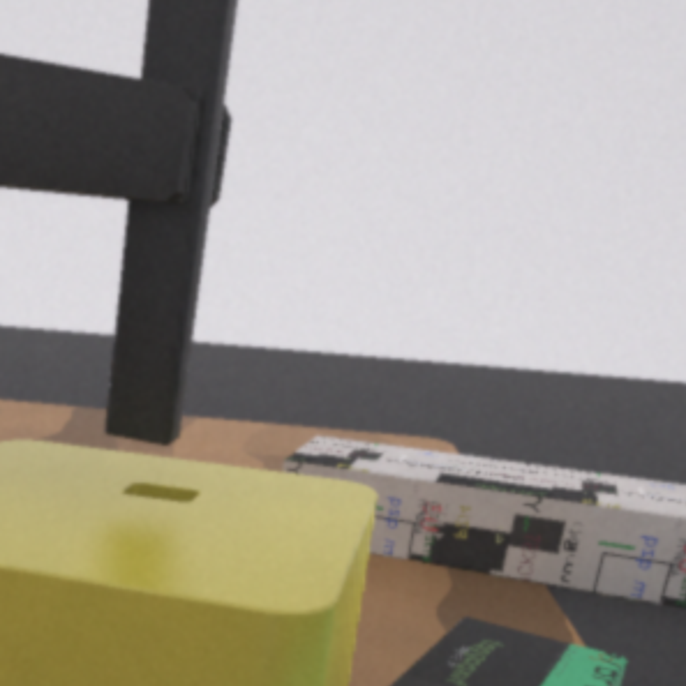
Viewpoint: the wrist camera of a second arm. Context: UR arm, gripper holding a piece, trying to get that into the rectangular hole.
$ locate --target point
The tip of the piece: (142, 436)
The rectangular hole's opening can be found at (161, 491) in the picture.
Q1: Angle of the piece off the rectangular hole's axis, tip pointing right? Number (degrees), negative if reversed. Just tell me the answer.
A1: -4
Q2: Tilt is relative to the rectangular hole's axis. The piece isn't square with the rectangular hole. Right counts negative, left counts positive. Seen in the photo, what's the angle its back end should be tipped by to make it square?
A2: 4°
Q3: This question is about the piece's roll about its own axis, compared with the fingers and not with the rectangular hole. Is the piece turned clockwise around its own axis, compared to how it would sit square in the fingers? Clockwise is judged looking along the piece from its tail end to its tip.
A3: no
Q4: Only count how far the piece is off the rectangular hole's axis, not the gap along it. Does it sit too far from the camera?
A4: Yes.
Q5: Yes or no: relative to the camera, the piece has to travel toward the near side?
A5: Yes
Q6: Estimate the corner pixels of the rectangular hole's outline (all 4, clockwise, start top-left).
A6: (118, 493), (135, 481), (202, 490), (188, 502)
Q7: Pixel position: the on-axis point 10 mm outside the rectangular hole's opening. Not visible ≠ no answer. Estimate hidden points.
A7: (164, 433)
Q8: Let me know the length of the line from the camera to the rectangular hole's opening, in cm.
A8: 16.3 cm
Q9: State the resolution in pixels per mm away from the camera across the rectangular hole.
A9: 1.5
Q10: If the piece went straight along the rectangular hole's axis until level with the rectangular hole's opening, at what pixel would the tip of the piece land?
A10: (139, 485)
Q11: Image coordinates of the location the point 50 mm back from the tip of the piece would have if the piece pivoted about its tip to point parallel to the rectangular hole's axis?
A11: (159, 108)
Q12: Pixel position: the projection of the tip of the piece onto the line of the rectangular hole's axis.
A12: (164, 442)
